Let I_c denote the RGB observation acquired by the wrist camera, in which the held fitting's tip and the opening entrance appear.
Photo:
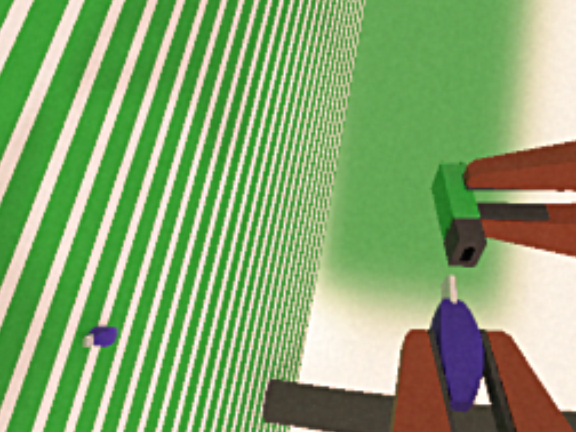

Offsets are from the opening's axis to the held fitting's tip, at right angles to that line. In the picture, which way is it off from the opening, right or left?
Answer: left
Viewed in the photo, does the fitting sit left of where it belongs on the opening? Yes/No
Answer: Yes
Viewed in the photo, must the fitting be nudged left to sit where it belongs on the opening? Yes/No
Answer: No
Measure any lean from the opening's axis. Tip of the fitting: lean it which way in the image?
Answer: Left
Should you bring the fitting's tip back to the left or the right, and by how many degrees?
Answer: The left, 6°
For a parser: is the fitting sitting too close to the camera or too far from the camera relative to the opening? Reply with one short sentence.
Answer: It is too close to the camera.
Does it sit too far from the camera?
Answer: No.
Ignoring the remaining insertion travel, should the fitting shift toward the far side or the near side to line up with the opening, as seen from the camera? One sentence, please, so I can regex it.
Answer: It should shift toward the far side.
